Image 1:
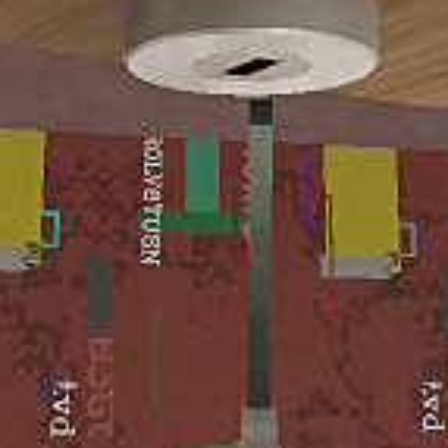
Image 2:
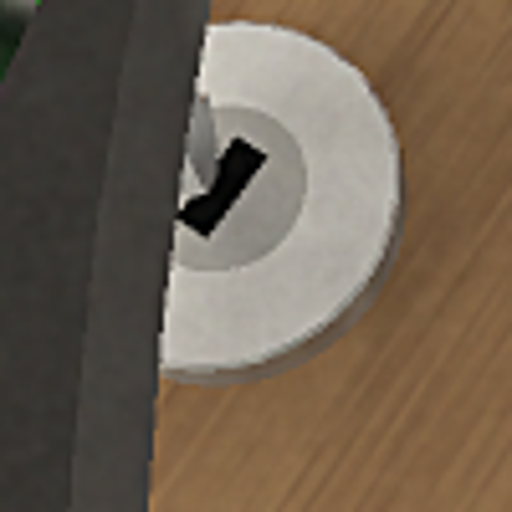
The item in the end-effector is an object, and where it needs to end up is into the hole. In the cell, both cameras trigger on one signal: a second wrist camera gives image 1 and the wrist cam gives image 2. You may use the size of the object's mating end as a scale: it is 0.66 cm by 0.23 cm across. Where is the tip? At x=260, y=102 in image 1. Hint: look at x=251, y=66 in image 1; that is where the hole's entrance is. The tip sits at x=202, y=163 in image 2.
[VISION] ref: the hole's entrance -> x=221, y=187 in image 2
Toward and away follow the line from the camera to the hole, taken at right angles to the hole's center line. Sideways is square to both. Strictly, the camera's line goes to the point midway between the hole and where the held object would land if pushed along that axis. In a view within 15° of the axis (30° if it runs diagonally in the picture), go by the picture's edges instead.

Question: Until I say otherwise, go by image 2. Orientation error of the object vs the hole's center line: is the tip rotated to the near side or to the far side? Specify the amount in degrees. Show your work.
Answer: If it were straight, the object would be seen about 19° from end-on
It's seen about 20° from end-on
Its tail end leans 20 - 19 = 1° to the far side, so its tip points to the near side
Answer: near side, 1°
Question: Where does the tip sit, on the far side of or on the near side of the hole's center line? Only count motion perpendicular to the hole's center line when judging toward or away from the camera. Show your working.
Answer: Image 2: tip at x=202, y=163, hole at x=221, y=187
Image 1: tip at x=260, y=102, hole at x=251, y=66
Let g be the gap along the axis, d the offset away from image 2's camera, and s the offset to the right in image 2
s ≈ -0.3 mm
In image 2 it looks 2.3 mm out along the axis: 0.31 g + 0.95 d = 2.3
In image 1 it looks 3.7 mm out along the axis: 0.97 g + 0.21 d + 0.14 s = 3.7
Solving: g = 3.6 mm, d = 1.3 mm
Answer: far side
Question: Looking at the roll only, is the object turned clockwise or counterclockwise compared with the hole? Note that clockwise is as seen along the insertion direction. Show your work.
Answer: Across its tip, its midline runs from x=186, y=163 to x=217, y=162
Matched to the hole, that would run from x=189, y=154 to x=214, y=171
So it's rolled about 33° counterclockwise
Answer: counterclockwise
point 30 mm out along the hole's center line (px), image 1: x=252, y=367
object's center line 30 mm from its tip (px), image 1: x=259, y=406
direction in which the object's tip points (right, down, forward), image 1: [0.01, -0.96, 0.29]
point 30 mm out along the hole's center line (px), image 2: x=144, y=57
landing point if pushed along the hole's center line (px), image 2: x=210, y=176
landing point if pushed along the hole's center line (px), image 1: x=260, y=68
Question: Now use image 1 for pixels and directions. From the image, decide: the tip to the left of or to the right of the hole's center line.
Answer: right
